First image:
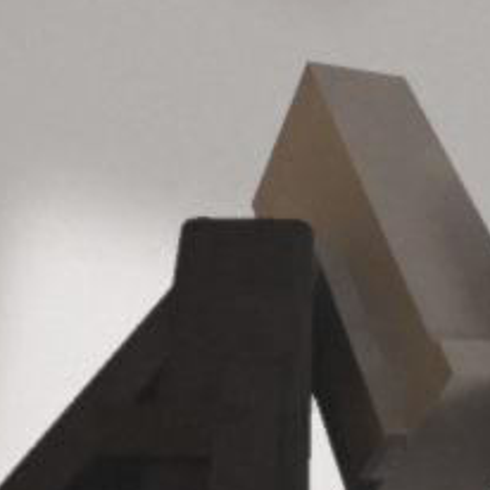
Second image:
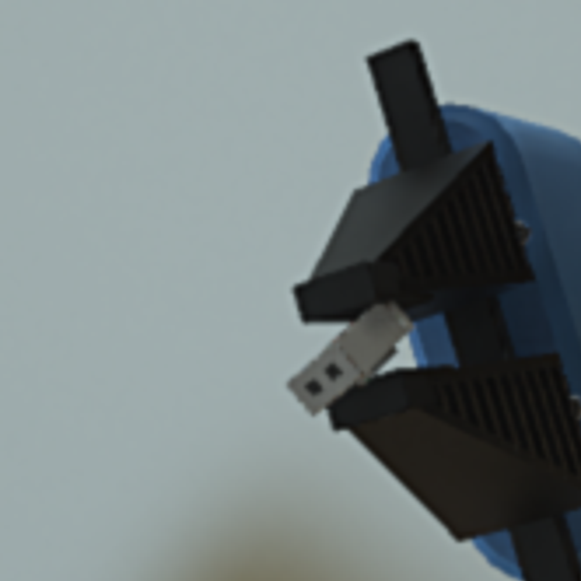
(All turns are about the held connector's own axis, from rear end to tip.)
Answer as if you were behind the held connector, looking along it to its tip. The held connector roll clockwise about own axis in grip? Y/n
yes
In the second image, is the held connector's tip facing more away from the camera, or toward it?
toward
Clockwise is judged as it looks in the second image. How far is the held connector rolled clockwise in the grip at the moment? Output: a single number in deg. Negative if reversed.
-20
